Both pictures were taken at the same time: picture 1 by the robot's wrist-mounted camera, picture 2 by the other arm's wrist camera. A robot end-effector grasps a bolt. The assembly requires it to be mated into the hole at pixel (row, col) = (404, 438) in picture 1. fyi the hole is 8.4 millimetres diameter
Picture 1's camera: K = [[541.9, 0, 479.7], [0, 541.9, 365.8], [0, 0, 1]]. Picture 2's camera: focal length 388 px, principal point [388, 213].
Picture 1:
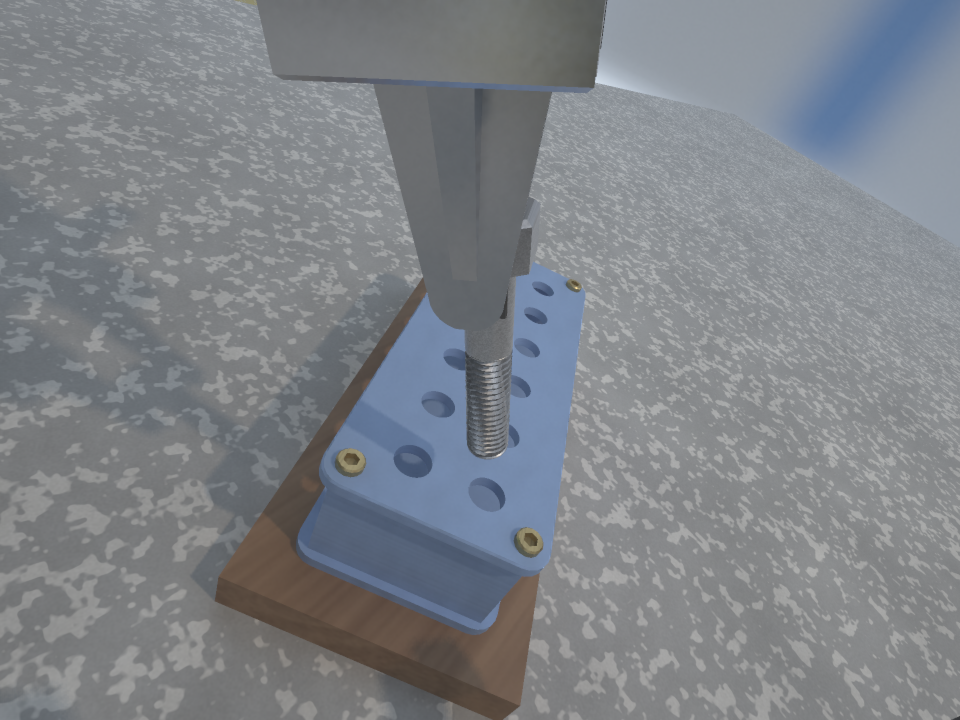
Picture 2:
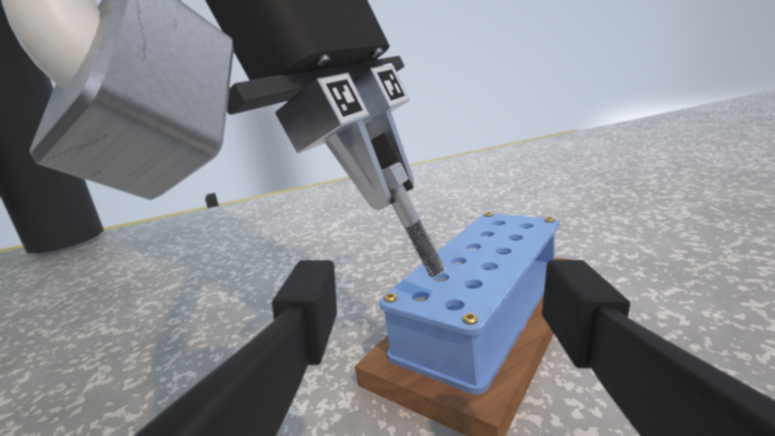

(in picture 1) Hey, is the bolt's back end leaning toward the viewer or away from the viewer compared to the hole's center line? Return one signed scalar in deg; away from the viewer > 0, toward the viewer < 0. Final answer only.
-7

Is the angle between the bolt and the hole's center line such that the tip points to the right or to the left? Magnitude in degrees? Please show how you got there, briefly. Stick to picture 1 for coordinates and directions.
Tip at [487, 444]
20 mm back along its center line: [488, 365]
If it were straight, that would be at [531, 371]
The difference has a component of 41.2 px to the left
At about 5.97 px/mm, that's 41.2 / 5.97 = 6.9 mm
Its back end leans asin(6.9 / 20) = 20° that way, so its tip points to the right
Final answer: Right, 20°

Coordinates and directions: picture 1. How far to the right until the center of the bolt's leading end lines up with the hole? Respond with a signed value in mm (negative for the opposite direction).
-13.2

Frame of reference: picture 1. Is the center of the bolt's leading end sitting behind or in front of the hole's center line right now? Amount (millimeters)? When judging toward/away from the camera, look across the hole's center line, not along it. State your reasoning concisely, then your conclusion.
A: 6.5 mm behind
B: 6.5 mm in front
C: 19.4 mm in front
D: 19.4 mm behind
Picture 1: tip at [487, 444], hole at [438, 404]
Picture 2: tip at [437, 272], hole at [440, 277]
Let g be the gap along the axis, d the offset away from picture 1's camera, and s the offset to the right in picture 1
s ≈ 13.2 mm
In picture 1 it looks -2.9 mm out along the axis: 0.73 g + 0.68 d - 0.05 s = -2.9
In picture 2 it looks -1.1 mm across the axis (right is positive): 0.6 d + 0.8 s = -1.1
Solving: g = 15.0 mm, d = -19.4 mm
Final answer: C
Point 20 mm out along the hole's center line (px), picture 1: [468, 342]
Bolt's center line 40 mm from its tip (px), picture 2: [393, 187]
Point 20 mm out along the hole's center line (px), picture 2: [436, 239]
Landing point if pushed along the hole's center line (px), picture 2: [440, 303]
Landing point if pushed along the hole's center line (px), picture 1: [460, 489]
